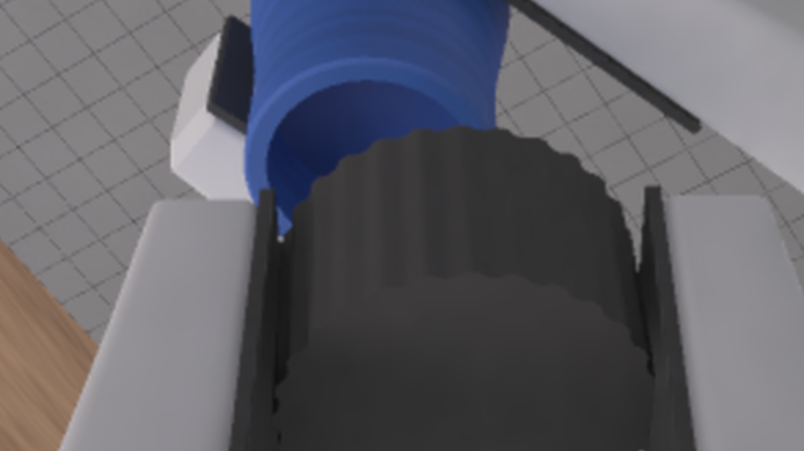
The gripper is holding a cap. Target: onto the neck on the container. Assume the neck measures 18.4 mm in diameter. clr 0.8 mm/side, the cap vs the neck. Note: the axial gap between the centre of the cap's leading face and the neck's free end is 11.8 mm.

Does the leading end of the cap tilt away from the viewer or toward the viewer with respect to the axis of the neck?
Toward
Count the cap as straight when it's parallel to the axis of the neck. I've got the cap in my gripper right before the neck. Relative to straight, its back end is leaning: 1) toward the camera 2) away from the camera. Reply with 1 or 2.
2
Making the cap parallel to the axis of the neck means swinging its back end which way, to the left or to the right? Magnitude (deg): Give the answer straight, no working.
2 degrees left
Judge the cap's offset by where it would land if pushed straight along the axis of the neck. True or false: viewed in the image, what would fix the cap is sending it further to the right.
False
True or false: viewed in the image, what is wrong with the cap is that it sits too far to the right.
True
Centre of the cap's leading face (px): (457, 265)
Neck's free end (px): (370, 170)
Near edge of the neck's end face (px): (372, 59)
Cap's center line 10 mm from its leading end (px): (463, 369)
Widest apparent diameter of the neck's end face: 255 px
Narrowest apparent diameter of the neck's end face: 212 px
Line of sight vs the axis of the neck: 33 degrees
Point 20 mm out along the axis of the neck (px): (359, 341)
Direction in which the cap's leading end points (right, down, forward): [-0.05, -0.65, 0.76]
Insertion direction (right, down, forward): [-0.02, -0.57, 0.82]
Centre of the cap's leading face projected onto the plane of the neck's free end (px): (456, 170)
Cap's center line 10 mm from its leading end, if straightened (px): (457, 358)
